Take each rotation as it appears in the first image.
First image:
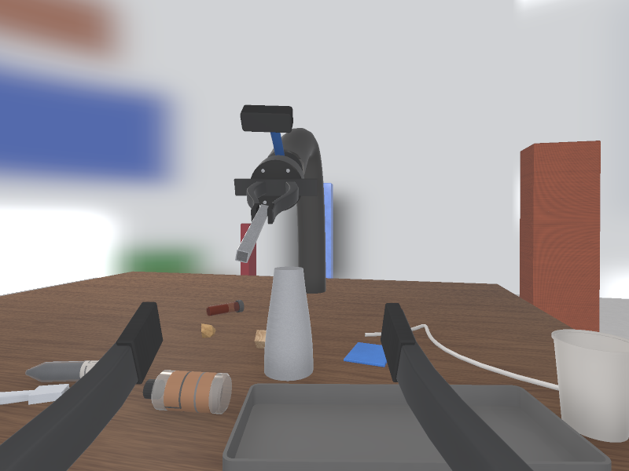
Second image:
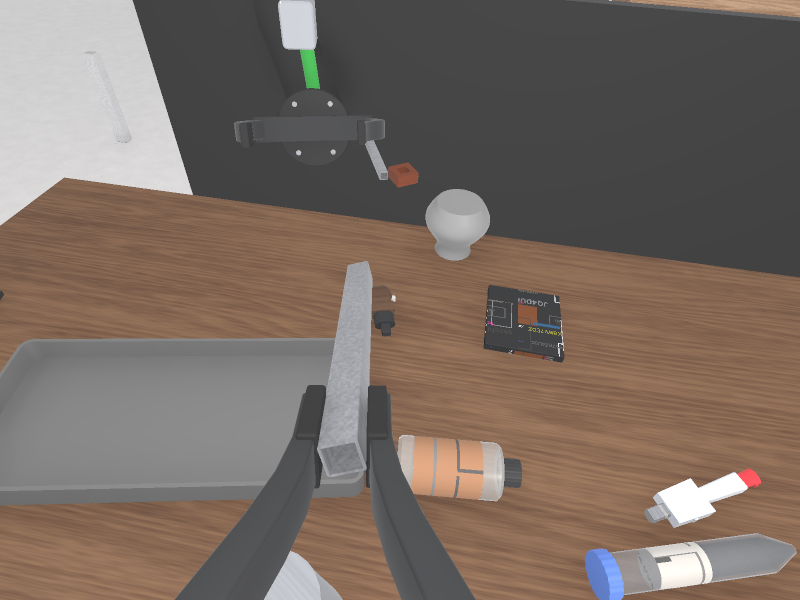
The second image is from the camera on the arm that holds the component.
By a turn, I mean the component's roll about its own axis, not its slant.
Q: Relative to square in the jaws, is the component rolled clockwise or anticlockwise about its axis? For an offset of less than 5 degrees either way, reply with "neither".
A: Clockwise

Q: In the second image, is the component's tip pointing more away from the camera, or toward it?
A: Away
